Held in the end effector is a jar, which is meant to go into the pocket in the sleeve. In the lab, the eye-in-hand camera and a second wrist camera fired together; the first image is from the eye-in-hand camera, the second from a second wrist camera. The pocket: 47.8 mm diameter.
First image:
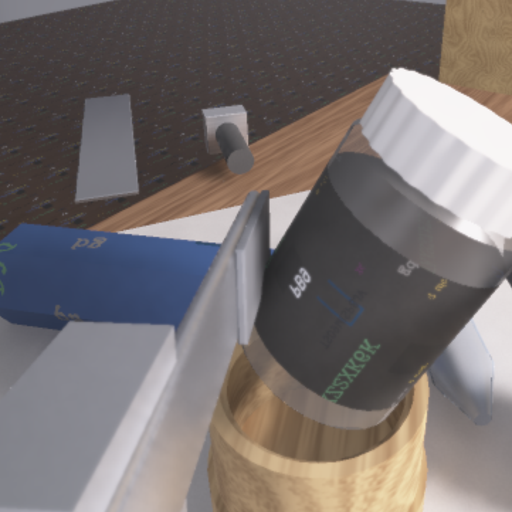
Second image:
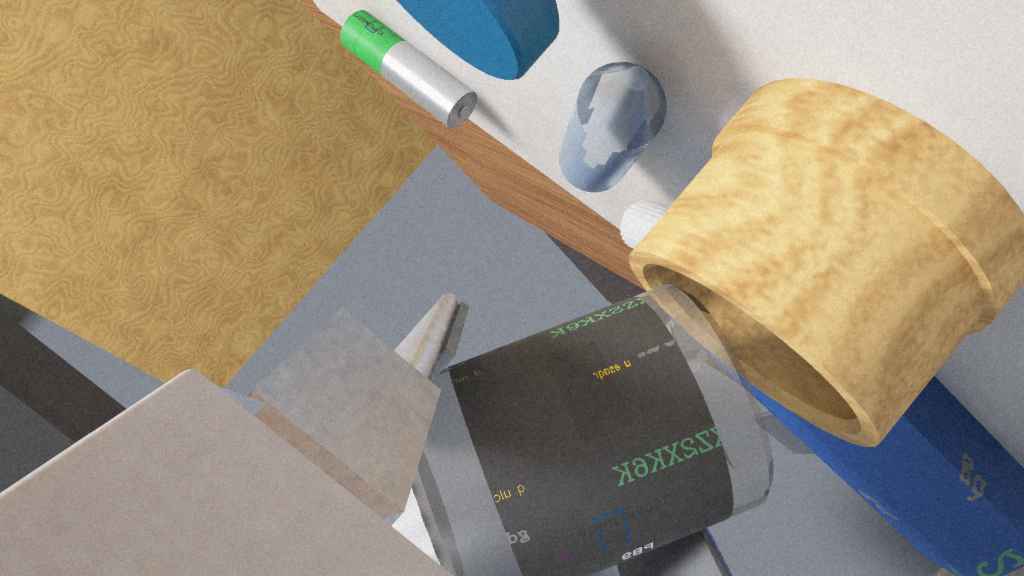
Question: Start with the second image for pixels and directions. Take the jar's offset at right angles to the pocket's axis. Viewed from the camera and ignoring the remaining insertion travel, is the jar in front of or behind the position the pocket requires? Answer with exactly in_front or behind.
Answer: in_front

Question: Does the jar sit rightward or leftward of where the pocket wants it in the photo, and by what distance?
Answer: Rightward, 0.8 mm

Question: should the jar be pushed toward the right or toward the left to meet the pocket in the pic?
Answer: toward the left

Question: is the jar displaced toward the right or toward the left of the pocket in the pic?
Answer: toward the right

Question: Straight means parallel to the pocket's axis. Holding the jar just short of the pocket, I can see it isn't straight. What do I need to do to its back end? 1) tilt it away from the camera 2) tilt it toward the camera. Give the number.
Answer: 1

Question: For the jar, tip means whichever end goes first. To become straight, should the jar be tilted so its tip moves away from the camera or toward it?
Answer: It should be tilted so its tip moves toward the camera.

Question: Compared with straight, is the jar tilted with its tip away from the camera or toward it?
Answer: It's tilted with its tip away from the camera.

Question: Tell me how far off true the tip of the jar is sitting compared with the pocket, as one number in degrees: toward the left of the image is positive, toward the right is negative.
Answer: -27.2°

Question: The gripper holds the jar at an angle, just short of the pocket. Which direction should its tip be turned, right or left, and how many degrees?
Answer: Left, 27.2 degrees

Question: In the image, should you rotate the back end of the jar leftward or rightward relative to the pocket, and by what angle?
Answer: Rightward, 27.2°
